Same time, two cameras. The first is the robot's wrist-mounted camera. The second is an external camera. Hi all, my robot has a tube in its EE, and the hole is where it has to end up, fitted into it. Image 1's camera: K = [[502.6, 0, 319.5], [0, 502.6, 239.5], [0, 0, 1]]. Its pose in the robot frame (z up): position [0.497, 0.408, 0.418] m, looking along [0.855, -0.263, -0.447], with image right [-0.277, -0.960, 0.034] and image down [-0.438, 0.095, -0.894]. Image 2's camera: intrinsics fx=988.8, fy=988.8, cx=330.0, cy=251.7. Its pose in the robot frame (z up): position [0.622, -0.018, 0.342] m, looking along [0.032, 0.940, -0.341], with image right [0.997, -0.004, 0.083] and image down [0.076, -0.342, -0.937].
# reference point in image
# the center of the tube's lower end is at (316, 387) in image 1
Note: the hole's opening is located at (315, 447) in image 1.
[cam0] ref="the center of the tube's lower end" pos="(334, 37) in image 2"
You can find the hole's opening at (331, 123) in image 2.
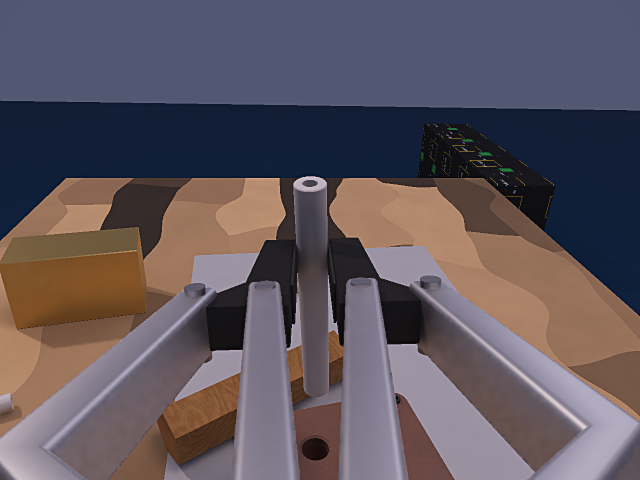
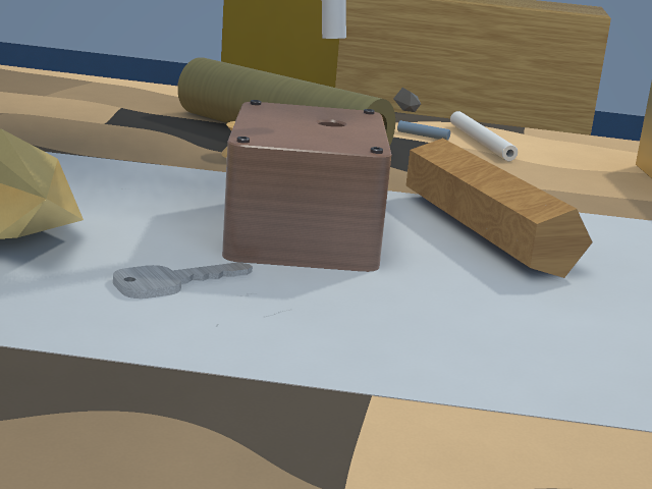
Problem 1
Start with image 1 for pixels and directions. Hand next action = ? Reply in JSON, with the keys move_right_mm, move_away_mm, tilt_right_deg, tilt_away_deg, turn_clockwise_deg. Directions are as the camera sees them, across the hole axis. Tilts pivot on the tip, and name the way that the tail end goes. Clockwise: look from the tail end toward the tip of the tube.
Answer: {"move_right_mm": 0.6, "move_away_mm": 1.9, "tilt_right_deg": 3, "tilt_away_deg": 7, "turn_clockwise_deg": 0}
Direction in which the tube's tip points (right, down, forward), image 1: [0.02, 0.84, 0.55]
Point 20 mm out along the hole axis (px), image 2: (335, 72)
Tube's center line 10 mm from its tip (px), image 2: (333, 11)
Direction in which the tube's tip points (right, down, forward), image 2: [0.01, 0.96, 0.26]
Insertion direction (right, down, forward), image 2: [-0.08, 0.94, 0.34]
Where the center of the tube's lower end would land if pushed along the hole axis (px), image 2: (327, 122)
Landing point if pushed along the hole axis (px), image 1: (313, 451)
